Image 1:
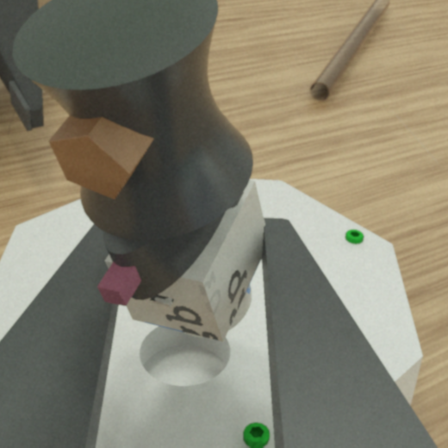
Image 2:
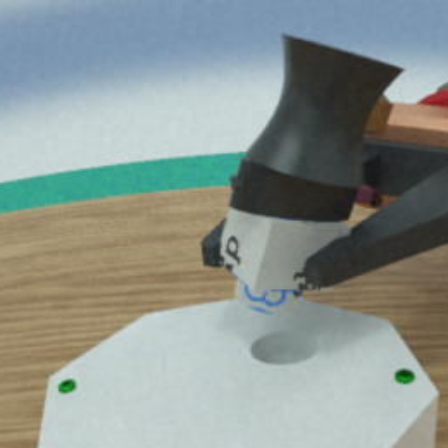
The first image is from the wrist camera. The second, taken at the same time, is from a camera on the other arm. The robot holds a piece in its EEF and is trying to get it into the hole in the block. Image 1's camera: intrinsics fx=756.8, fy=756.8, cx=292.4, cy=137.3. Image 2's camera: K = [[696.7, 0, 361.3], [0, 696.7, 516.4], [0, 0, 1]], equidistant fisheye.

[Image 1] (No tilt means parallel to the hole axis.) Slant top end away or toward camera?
away
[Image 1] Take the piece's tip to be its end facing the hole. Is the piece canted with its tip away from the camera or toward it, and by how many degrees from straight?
Tip away from the camera, 12°
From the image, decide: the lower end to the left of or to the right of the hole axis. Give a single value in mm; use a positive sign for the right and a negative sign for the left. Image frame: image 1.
+4
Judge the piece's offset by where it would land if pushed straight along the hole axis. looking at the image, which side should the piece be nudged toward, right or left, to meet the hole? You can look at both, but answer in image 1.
left
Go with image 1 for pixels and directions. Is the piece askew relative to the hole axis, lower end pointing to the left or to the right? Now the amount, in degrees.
Right, 14°
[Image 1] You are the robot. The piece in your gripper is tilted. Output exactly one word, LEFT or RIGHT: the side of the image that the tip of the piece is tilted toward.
RIGHT
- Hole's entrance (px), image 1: (185, 351)
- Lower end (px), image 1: (210, 302)
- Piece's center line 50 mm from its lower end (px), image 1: (141, 99)
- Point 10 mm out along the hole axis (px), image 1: (186, 312)
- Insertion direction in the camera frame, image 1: [-0.10, 0.87, 0.48]
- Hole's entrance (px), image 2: (285, 347)
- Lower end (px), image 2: (266, 300)
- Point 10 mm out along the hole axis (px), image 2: (282, 311)
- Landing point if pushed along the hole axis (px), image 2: (269, 344)
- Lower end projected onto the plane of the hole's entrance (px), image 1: (208, 350)
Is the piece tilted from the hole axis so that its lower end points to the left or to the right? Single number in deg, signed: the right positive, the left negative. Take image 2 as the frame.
-18
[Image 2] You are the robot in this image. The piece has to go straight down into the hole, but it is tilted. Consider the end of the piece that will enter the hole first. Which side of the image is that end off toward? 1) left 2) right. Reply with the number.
1
